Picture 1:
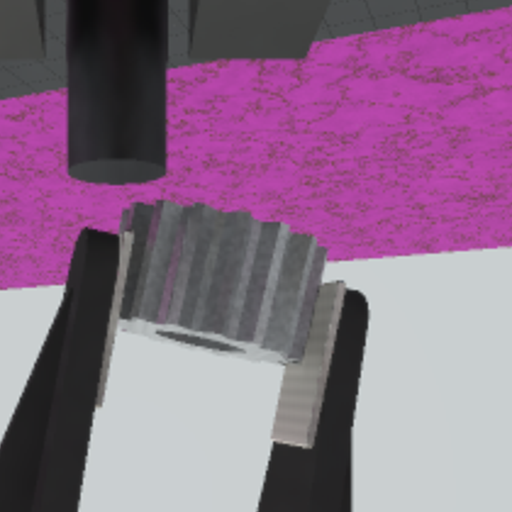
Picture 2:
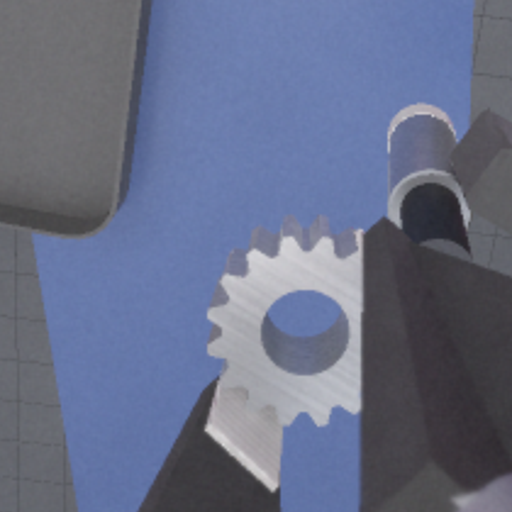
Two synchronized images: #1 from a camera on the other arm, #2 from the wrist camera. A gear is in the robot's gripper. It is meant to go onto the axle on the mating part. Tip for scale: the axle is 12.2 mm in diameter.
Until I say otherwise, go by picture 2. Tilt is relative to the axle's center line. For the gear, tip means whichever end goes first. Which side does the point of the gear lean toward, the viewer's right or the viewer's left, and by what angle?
The viewer's left, 7°
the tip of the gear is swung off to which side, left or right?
left
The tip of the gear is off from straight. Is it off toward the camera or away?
away
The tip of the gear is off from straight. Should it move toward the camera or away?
toward
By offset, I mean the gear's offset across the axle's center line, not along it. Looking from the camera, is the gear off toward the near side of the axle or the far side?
Far side
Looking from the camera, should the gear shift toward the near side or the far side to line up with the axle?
Near side
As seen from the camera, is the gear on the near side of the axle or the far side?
far
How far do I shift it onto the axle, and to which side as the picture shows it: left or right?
22.1 mm to the right
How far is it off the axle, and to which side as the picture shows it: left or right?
22.1 mm to the left
